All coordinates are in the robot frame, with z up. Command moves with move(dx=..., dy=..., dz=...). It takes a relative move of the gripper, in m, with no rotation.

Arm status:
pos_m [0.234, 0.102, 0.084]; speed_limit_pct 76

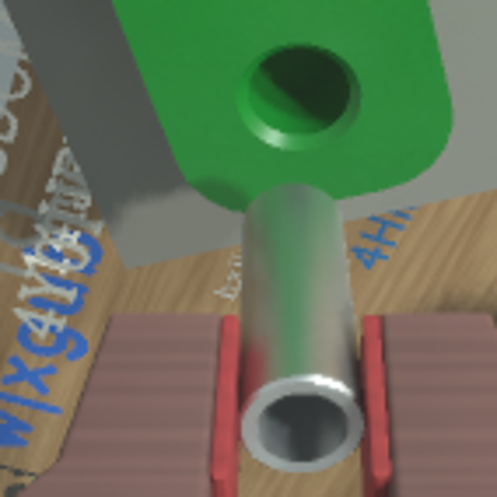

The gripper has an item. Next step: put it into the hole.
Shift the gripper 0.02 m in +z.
move(dx=0.000, dy=0.000, dz=0.020)
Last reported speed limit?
76%
